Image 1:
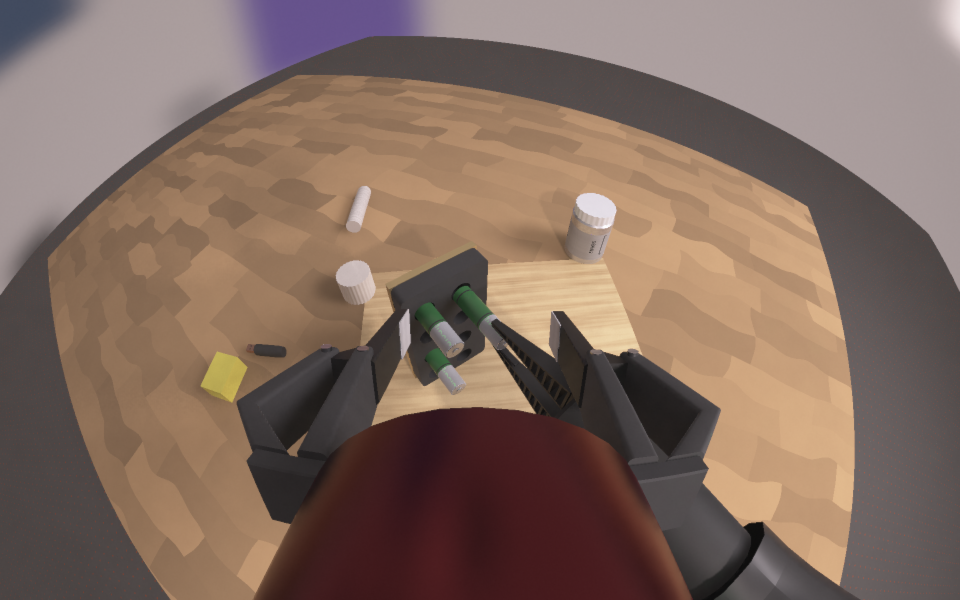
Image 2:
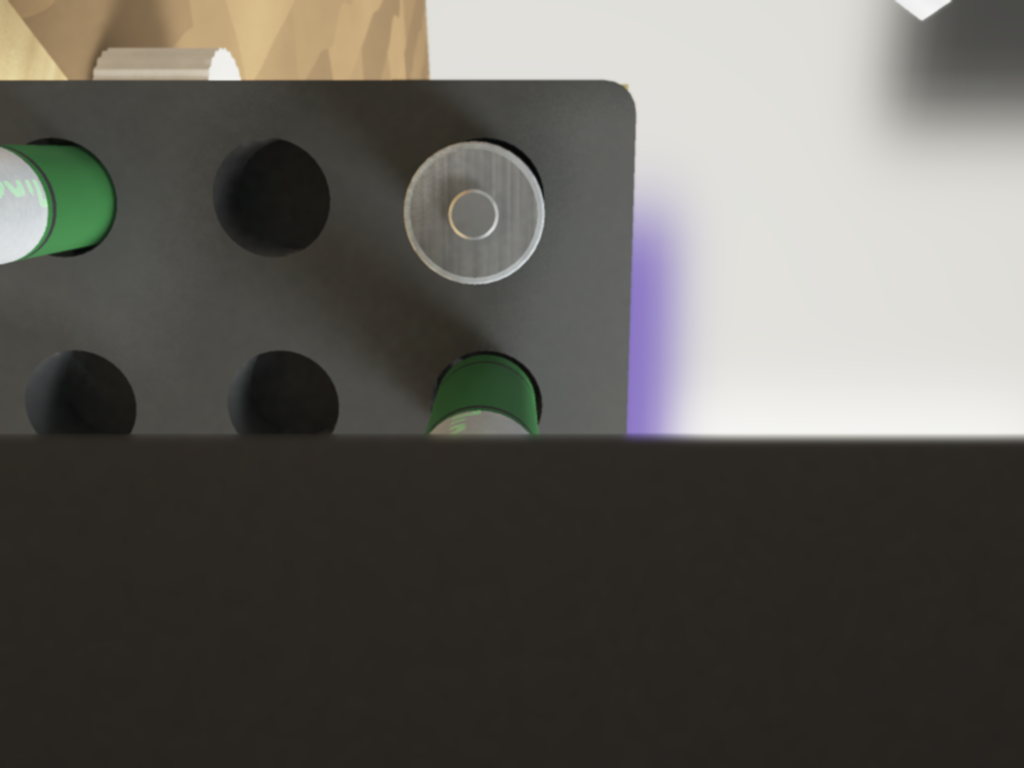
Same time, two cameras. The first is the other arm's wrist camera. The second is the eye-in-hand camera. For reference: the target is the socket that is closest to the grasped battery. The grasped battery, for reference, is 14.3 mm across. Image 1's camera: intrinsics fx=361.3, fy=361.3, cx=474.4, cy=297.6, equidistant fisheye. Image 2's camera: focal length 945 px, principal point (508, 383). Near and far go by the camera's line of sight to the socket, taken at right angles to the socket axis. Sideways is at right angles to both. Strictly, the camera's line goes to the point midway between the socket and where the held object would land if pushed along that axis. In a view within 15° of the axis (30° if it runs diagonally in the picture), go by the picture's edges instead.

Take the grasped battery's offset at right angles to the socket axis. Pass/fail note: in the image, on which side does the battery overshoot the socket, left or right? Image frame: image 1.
Left

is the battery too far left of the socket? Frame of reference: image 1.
yes
